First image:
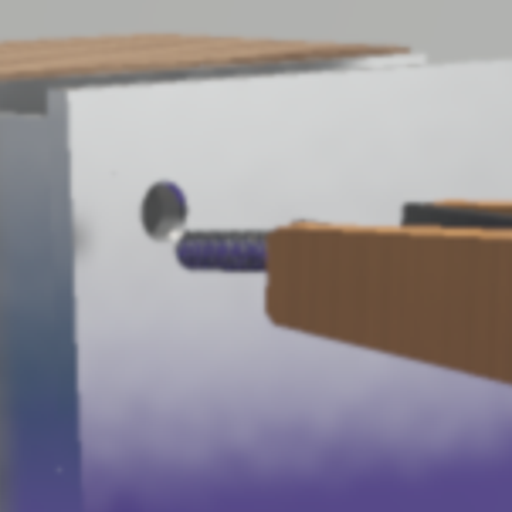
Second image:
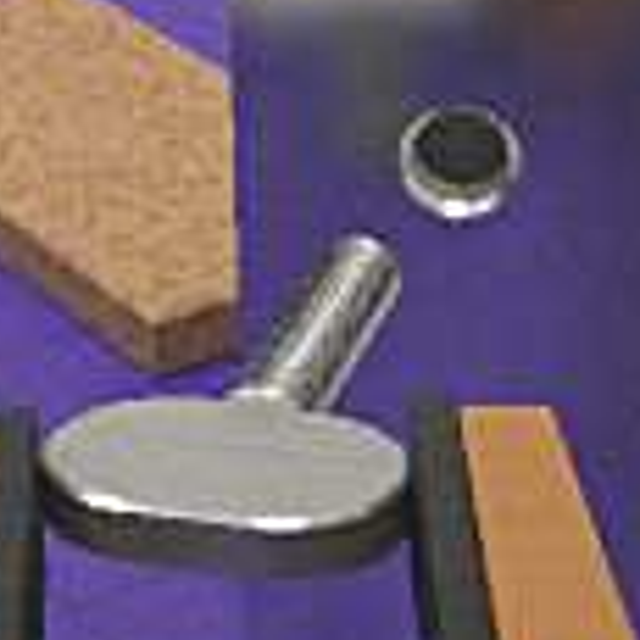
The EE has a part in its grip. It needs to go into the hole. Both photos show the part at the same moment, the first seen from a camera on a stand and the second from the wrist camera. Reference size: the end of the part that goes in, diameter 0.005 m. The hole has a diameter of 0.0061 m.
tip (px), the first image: (191, 250)
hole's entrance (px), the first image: (164, 211)
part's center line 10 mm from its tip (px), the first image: (248, 250)
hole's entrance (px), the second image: (459, 161)
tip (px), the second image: (361, 275)
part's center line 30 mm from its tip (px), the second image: (216, 496)
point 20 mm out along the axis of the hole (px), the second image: (438, 311)
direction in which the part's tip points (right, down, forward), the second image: [0.32, -0.27, 0.91]
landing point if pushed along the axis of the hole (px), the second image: (374, 209)
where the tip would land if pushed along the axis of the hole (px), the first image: (131, 244)
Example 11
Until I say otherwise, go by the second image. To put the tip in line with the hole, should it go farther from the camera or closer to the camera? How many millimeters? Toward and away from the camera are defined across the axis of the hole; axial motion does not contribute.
closer, 4 mm
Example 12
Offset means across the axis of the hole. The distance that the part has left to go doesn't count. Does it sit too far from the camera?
Yes.
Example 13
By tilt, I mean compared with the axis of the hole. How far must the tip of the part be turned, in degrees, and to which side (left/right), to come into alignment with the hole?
9.3 degrees, left
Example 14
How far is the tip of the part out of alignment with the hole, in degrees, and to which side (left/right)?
9.3 degrees, right
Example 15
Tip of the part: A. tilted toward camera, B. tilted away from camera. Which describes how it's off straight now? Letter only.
B
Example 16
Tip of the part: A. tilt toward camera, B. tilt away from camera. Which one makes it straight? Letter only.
A
